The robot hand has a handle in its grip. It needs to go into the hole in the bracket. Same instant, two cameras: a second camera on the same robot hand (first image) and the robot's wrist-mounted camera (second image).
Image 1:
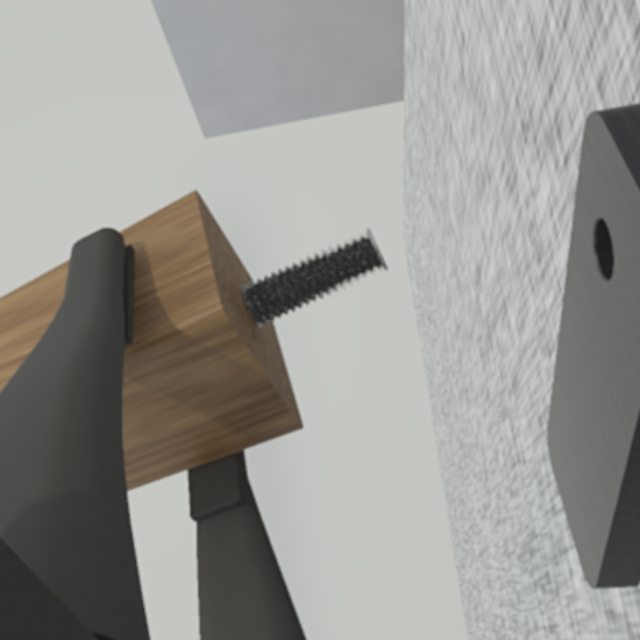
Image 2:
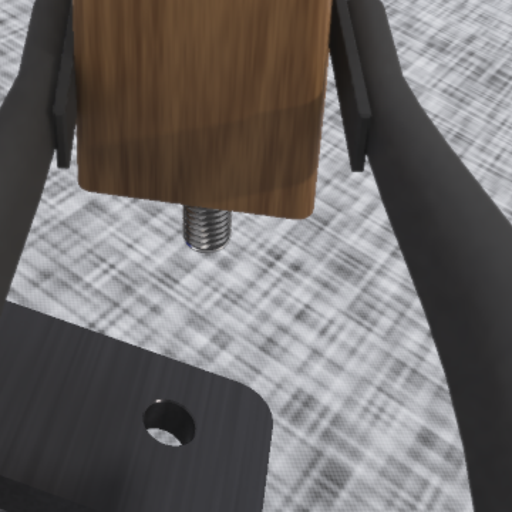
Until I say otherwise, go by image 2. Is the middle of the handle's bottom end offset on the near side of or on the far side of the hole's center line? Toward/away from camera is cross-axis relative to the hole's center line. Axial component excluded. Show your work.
Image 2: tip at [206, 236], hole at [169, 422]
Image 1: tip at [378, 248], hole at [603, 249]
Let g be the gap along the axis, d the offset away from image 2's camera, and s the offset to the right in image 2
s ≈ -4.8 mm
In image 2 it looks 28.0 mm out along the axis: 0.69 g + 0.72 d + 0.01 s = 28.0
In image 1 it looks 31.1 mm out along the axis: 0.97 g + 0.17 d - 0.19 s = 31.1
Solving: g = 29.2 mm, d = 11.0 mm
So: far side

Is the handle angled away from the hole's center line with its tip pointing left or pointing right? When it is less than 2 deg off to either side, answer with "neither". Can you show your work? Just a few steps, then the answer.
Tip at [206, 236]
30 mm back along its center line: [210, 91]
If it were straight, that would be at [262, 82]
The difference has a component of 44.4 px left
At about 6.83 px/mm, that's 44.4 / 6.83 = 6.5 mm
Its rear end leans asin(6.5 / 30) = 13° that way, so its tip points right
So: right

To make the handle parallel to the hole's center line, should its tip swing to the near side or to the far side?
near side

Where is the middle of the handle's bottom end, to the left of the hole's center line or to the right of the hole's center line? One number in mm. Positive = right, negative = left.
-4.8

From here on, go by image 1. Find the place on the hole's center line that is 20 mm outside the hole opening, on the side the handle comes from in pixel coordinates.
[451, 270]

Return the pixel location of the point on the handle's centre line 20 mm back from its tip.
[265, 299]

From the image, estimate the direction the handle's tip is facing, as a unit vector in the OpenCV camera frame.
[0.87, -0.40, -0.29]

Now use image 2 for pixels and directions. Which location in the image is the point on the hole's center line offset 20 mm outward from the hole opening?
[203, 333]

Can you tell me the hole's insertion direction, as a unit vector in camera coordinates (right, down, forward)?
[-0.26, 0.86, 0.44]

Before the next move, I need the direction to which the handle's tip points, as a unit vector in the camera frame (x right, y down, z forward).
[0.00, 0.83, 0.56]

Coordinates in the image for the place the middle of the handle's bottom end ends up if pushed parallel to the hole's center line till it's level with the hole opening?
[159, 365]

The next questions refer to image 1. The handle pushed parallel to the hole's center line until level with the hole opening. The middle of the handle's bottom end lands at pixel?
[578, 219]
